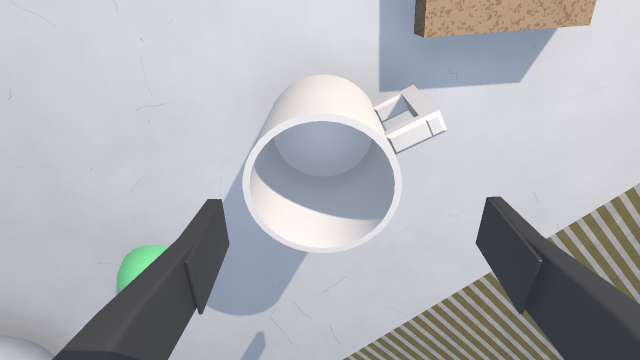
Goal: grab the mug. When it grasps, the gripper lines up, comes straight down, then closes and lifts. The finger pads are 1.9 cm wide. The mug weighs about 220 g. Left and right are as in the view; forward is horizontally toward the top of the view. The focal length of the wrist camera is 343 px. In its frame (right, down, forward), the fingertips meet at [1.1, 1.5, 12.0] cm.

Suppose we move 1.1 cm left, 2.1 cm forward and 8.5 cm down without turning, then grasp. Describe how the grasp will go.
A finger hits the mug on the way in.
